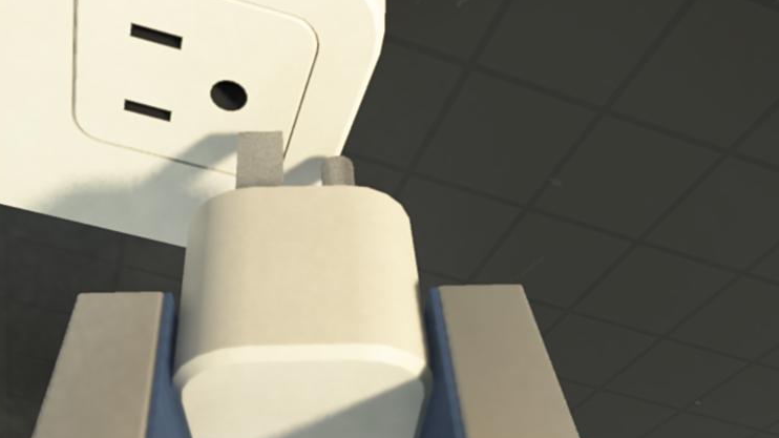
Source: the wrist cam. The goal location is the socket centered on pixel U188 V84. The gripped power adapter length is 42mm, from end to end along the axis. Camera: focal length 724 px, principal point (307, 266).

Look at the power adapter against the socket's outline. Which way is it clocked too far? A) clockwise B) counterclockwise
B

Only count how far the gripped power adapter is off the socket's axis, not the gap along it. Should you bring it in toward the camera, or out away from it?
In toward the camera

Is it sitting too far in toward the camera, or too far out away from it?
Too far out away from it

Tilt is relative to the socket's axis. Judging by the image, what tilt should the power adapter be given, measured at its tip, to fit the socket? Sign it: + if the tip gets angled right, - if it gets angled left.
7°

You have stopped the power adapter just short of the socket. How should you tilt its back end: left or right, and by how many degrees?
Left, 7°

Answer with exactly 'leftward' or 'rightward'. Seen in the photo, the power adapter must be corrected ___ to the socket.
leftward

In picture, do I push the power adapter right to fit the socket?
No
